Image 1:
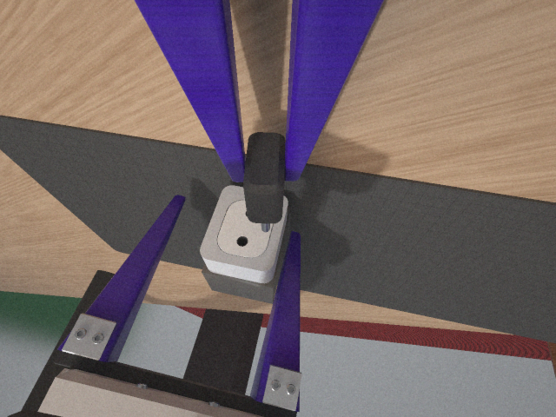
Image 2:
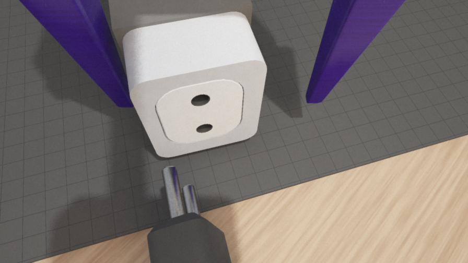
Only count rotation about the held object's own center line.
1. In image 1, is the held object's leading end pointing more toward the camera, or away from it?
Away
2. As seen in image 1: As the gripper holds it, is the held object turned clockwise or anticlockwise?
Clockwise
